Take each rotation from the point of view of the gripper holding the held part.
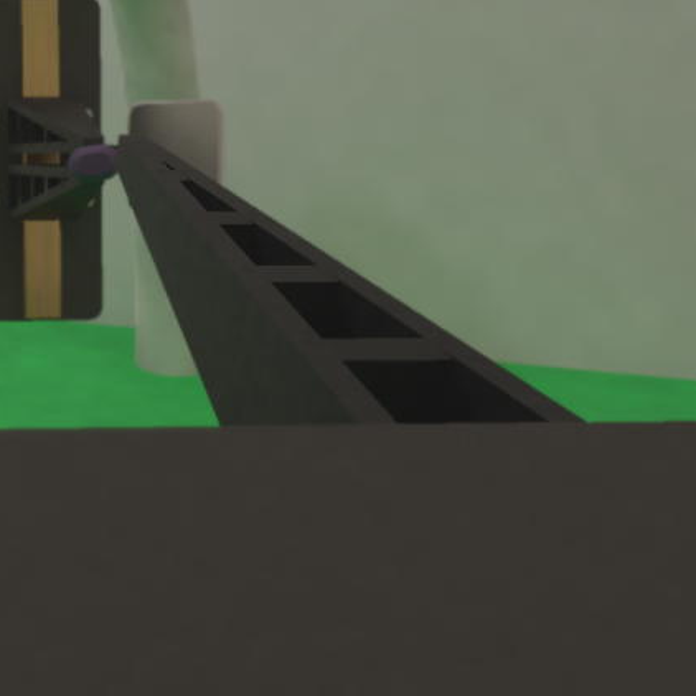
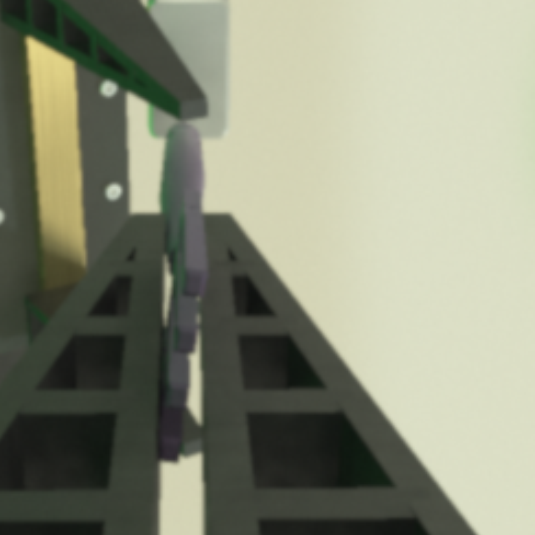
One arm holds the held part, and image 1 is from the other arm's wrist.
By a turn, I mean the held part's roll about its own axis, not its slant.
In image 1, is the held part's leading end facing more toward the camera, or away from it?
toward
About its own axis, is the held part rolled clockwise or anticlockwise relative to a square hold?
clockwise
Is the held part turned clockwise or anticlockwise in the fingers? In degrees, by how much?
8 degrees clockwise
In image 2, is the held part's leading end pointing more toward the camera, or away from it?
away
